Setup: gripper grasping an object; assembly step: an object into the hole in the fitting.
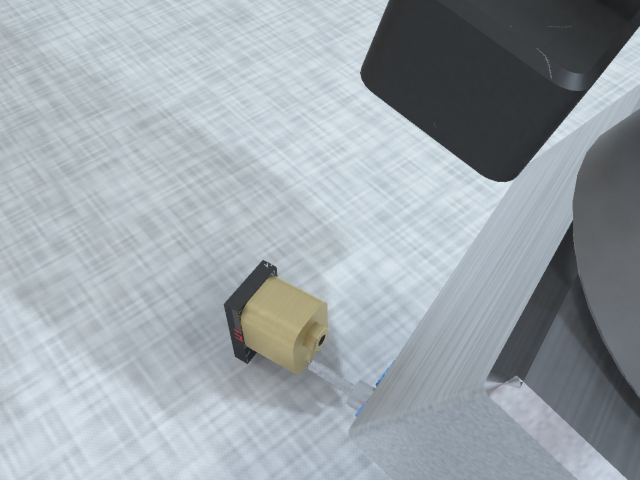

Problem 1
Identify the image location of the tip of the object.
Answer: [310, 363]

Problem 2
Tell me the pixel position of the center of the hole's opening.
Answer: [321, 340]

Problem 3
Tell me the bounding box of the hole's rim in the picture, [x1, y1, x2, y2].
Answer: [318, 334, 325, 345]

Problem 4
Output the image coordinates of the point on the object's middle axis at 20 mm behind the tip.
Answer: [359, 395]

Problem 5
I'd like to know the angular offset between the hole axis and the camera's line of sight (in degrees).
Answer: 73.0 degrees

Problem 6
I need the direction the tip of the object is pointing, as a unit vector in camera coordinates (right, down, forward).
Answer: [-0.82, -0.47, 0.33]

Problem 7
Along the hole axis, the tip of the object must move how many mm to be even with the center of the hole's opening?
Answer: 1.6 mm

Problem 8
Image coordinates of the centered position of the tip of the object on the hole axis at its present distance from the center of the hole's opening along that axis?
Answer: [325, 342]

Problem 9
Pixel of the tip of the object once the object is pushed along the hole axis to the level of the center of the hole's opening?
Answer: [306, 361]

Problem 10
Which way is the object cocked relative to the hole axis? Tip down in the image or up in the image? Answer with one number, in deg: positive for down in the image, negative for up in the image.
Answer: -3.3

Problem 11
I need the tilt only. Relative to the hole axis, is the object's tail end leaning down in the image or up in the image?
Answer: Down

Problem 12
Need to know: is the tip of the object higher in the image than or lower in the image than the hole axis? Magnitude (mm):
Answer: Lower, 8.9 mm

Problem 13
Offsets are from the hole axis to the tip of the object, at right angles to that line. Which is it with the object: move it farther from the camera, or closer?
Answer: Move it farther from the camera, 4.1 mm.

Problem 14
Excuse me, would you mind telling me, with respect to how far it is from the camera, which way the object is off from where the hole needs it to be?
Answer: Too near the camera

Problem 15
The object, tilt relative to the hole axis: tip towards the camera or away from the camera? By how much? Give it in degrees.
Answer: Towards, 2.2 degrees
